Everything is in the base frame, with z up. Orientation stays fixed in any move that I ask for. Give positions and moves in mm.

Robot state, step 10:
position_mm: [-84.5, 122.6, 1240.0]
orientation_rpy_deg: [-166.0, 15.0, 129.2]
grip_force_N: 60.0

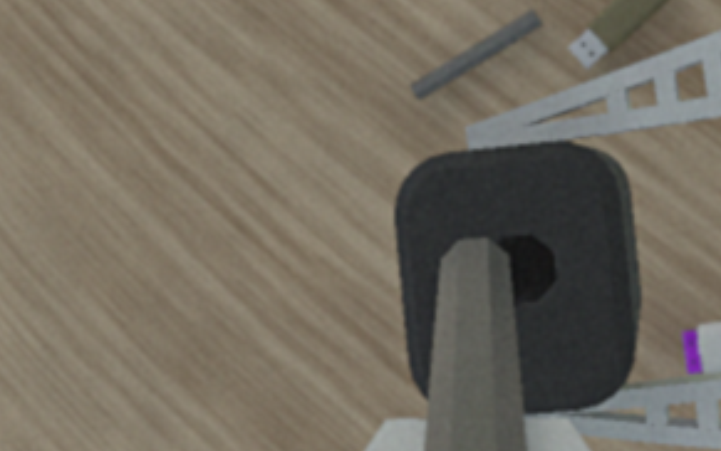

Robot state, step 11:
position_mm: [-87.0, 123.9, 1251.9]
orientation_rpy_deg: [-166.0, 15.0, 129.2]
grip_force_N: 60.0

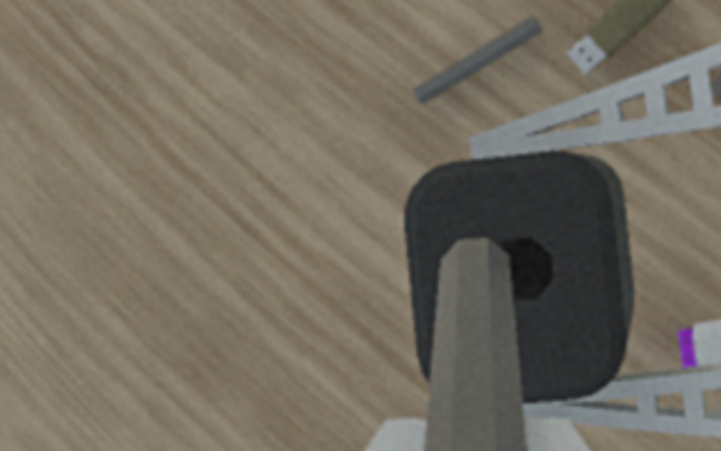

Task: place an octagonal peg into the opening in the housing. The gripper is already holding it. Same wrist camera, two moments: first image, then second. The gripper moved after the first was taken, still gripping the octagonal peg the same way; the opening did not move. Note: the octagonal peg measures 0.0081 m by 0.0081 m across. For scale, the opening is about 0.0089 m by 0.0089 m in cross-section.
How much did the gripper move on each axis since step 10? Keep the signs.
[-2.5, 1.3, 11.9]
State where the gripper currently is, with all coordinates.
[-87.0, 123.9, 1251.9]
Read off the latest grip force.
60.0 N
